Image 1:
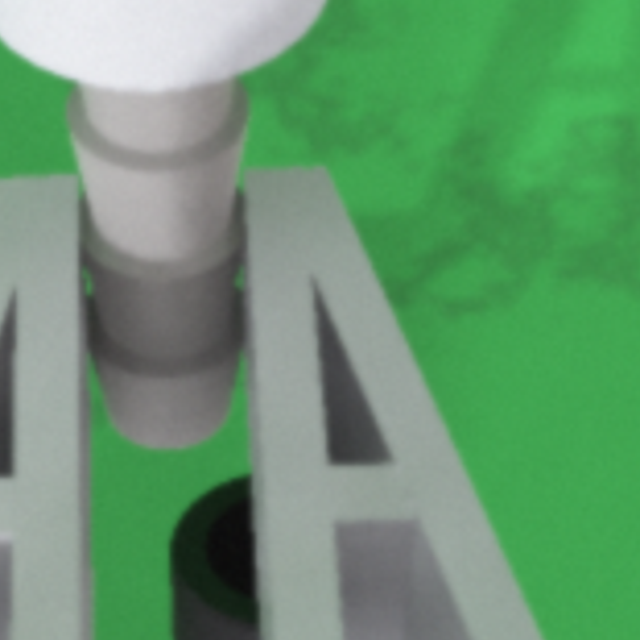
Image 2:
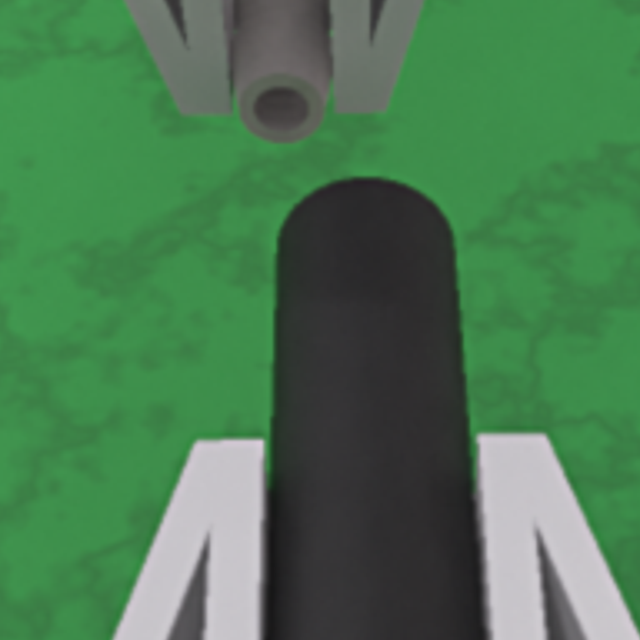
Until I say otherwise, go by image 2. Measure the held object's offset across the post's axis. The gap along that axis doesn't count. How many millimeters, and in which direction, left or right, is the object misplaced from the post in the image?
6.0 mm, right
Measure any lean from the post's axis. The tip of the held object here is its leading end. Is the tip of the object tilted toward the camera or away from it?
away
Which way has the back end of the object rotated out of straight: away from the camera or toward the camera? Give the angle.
Toward the camera, 5.9°
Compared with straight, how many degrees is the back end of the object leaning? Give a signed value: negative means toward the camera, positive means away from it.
-5.9°
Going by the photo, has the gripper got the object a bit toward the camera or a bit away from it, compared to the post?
A bit away from the camera, 1.1 mm.
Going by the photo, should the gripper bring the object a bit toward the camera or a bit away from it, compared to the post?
A bit toward the camera, 1.1 mm.
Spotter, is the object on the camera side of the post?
No
